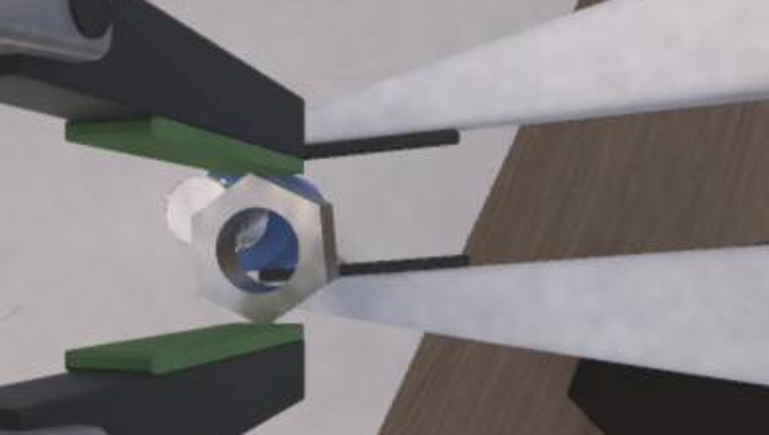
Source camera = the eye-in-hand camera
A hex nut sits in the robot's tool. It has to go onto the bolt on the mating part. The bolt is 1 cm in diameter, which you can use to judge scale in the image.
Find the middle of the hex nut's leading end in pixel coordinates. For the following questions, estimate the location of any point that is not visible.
(274, 245)
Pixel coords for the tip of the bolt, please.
(198, 211)
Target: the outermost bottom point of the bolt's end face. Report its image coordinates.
(195, 247)
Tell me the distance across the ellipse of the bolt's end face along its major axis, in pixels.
73
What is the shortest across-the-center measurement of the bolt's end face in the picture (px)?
68
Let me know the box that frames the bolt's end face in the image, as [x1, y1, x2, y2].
[164, 174, 233, 247]
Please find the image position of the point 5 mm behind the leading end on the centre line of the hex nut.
(264, 248)
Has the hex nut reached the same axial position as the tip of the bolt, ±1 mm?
yes
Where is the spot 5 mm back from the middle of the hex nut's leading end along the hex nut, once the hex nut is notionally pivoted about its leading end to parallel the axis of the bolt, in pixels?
(263, 245)
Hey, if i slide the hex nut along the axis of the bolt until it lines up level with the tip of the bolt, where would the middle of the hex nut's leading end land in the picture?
(276, 245)
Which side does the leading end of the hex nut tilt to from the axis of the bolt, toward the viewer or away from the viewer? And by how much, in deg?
2 degrees away
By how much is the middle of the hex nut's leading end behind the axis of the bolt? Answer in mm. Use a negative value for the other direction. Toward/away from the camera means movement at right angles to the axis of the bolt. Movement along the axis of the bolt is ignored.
-11.0
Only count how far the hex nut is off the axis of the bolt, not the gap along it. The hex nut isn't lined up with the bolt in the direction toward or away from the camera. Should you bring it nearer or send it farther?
Farther
